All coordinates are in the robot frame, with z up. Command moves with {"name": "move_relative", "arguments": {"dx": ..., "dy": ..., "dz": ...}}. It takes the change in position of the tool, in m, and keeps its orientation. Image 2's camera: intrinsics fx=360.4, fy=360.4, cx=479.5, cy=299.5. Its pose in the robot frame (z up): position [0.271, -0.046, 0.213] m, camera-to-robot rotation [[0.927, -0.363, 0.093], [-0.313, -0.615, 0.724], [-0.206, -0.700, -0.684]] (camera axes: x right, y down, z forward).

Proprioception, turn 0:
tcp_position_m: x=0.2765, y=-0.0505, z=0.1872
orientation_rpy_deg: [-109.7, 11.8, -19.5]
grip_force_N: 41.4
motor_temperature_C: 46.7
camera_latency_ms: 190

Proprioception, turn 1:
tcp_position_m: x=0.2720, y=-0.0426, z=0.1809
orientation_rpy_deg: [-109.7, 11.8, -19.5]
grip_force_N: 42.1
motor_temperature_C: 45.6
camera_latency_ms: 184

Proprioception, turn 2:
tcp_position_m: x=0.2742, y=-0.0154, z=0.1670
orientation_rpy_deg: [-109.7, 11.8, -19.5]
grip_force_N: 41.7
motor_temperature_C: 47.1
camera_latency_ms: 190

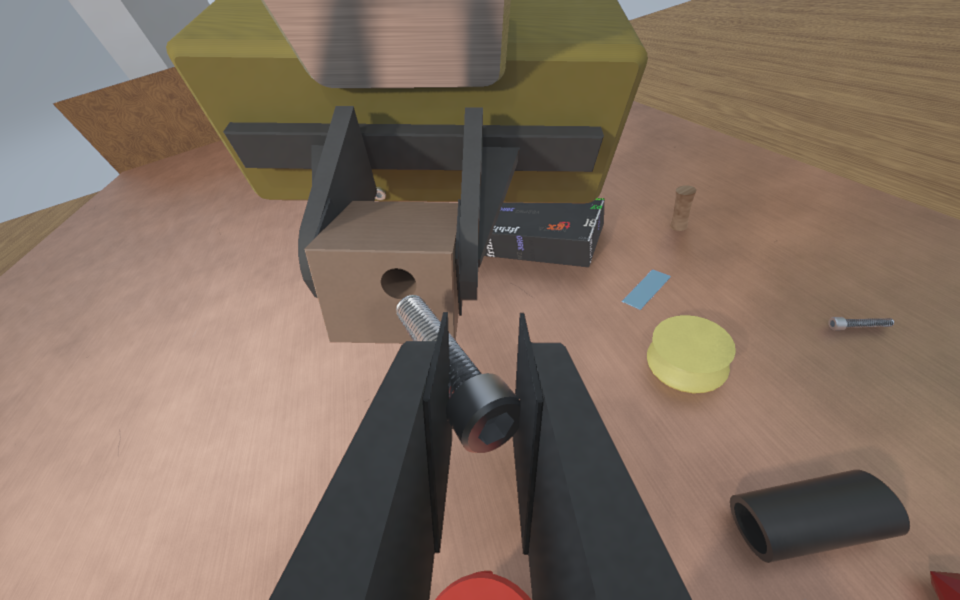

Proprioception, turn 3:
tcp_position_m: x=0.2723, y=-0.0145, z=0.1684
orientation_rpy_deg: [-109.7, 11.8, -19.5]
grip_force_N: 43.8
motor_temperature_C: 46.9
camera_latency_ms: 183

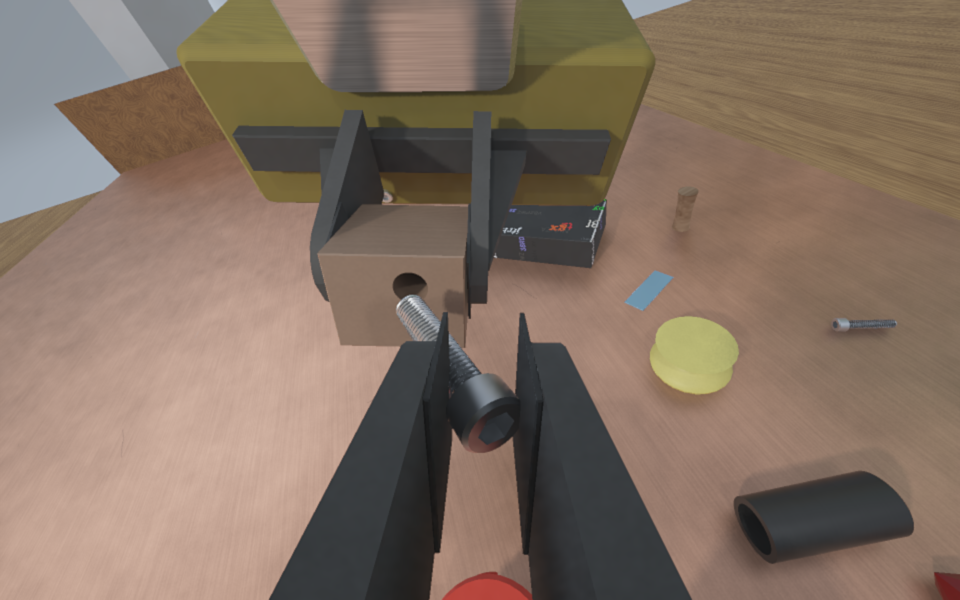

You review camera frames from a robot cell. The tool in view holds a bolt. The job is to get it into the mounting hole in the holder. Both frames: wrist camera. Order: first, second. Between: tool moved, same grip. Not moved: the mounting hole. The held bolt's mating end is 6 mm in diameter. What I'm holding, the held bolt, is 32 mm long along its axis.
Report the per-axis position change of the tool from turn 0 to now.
x=-0.0042, y=0.0360, z=-0.0188
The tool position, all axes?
x=0.2723, y=-0.0145, z=0.1684
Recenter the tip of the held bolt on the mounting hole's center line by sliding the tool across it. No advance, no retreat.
{"name": "move_relative", "arguments": {"dx": -0.0009, "dy": 0.0004, "dz": 0.0008}}
